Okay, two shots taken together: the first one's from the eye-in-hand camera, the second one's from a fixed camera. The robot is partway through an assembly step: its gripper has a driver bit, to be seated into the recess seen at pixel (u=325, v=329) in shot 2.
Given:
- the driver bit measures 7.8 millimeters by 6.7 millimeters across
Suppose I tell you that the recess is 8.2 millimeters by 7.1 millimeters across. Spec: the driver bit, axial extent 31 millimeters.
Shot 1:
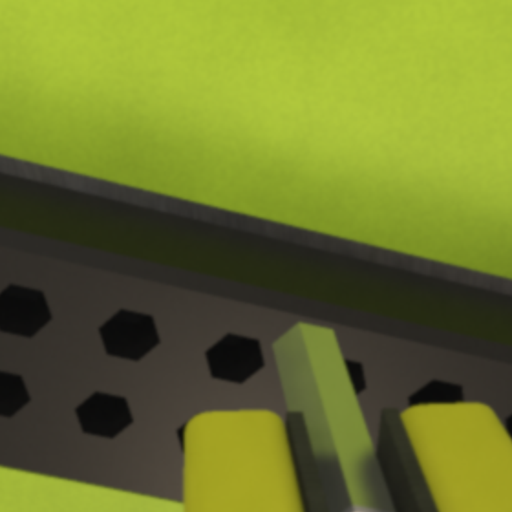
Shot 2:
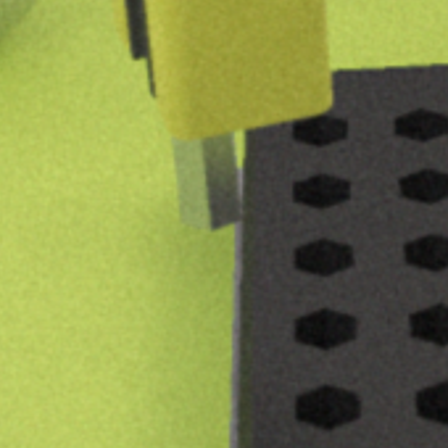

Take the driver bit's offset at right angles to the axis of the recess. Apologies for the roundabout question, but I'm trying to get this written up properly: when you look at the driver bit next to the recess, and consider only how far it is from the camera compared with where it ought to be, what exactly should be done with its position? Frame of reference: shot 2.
Move it closer to the camera
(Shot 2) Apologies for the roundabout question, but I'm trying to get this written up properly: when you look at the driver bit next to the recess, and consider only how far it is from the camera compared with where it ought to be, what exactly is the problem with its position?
It's too far from the camera
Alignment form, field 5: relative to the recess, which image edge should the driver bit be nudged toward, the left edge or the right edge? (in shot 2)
Right edge
